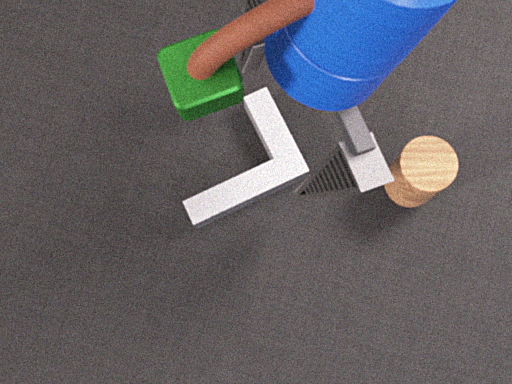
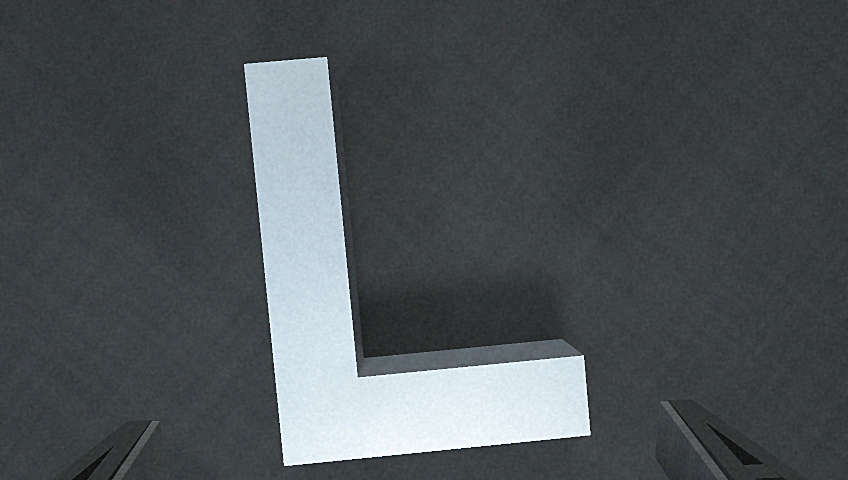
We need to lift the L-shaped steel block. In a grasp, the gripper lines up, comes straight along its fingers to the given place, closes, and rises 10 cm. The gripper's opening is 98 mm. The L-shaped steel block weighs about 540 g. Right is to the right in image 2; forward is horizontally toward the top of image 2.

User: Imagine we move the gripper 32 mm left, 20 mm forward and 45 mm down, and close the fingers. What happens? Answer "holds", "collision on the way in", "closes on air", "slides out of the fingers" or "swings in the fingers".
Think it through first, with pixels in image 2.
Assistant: Open fingertips: (106, 314) and (472, 301)
Their height above the table: 7 mm
Way in: clear.
The fingers overlap it by 18 mm from their tips.
Width at the pads: 19 mm
Once gripped, the pads press on it head-on.
Weight: about 540 g
Center of mass: (370, 309)
The pads can hold that.
Answer: holds

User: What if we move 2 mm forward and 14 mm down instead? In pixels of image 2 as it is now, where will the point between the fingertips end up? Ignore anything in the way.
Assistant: (412, 409)
